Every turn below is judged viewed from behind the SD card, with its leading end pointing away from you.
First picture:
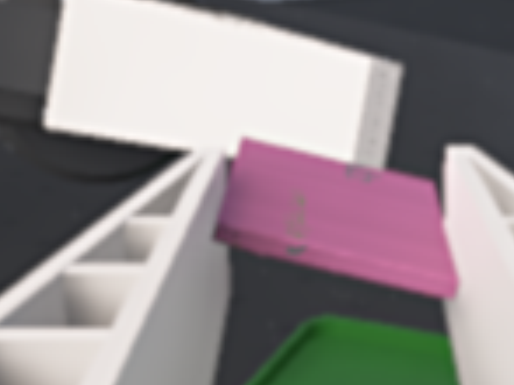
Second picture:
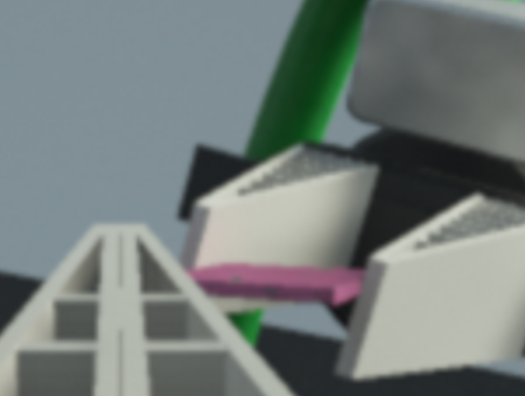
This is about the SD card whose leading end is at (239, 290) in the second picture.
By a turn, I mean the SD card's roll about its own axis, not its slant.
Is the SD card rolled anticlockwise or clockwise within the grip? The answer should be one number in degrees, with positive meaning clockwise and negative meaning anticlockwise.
14
